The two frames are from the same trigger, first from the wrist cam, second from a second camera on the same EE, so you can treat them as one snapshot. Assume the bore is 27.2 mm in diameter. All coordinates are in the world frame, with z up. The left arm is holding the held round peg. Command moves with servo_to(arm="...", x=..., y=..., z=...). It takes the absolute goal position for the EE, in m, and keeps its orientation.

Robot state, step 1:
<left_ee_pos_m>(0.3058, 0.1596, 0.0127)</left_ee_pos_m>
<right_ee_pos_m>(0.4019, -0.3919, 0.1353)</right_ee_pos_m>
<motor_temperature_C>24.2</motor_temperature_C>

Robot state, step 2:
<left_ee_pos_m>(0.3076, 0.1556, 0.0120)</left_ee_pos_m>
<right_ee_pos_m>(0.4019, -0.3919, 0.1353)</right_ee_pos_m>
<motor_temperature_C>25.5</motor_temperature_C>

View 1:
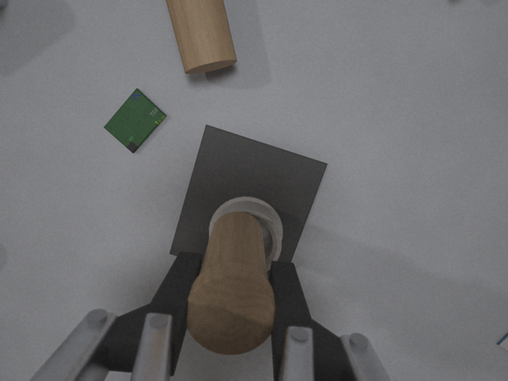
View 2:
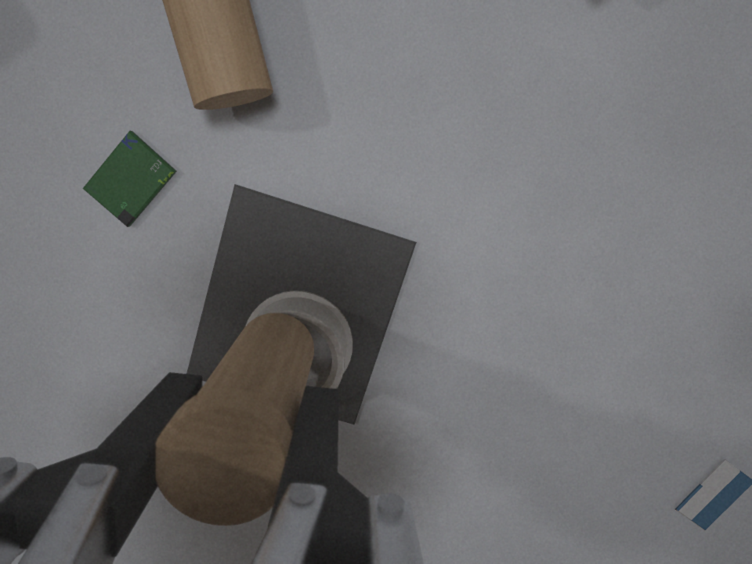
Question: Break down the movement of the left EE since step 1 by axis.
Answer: (0.0018, -0.0040, -0.0007)
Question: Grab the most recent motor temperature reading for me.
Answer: 25.5 C
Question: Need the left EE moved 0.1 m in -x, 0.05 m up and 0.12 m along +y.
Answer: servo_to(arm="left", x=0.2076, y=0.2756, z=0.0620)
